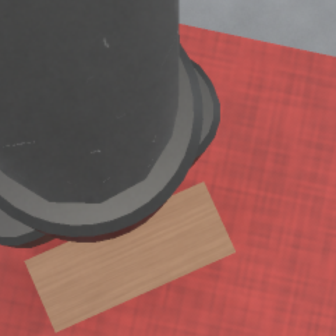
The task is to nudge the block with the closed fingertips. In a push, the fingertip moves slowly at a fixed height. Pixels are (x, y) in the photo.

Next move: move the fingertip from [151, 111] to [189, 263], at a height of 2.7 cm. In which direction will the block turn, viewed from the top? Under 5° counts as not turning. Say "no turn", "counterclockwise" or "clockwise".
clockwise
